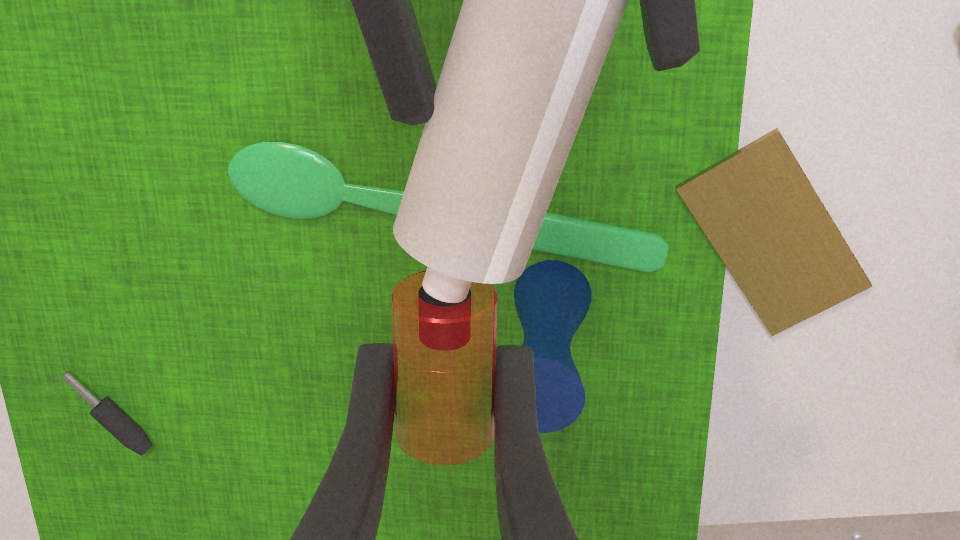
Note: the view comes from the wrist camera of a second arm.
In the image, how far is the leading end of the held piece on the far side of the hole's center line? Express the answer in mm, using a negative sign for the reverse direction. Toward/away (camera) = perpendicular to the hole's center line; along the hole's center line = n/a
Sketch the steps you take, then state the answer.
Leading end at (444, 290), hole at (444, 292)
Gap along the axis ≈ 1.0 mm
Pushed straight in, it lands at (444, 297)
Its miss has a component of 4.5 px nearer to the camera
Scale that way ≈ 3.71 px/mm
Offset = 4.5 / 3.71 = 1.2 mm
Answer: -1.2
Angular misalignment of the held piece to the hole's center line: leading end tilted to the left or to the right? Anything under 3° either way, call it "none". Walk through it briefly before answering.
Leading end at (444, 290)
30 mm back along its center line: (514, 87)
If it were straight, that would be at (443, 77)
The difference has a component of 71.3 px to the right
At about 8.18 px/mm, that's 71.3 / 8.18 = 8.7 mm
Its tail end leans asin(8.7 / 30) = 17° that way, so its leading end points to the left
Answer: Left
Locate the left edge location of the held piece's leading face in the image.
(421, 284)
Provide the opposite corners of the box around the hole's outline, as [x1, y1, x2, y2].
[418, 279, 470, 306]
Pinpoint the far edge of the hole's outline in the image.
(444, 279)
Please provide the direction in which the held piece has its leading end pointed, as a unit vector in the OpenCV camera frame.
[-0.31, 0.84, 0.44]
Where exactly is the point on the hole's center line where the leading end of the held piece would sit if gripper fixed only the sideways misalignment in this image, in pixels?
(444, 286)
